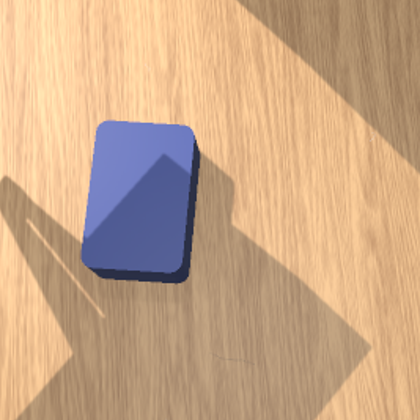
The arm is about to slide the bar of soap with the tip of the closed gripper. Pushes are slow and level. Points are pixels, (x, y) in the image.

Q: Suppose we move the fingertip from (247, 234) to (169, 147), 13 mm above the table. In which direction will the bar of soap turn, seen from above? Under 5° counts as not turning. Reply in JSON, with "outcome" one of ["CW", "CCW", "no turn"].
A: {"outcome": "CCW"}
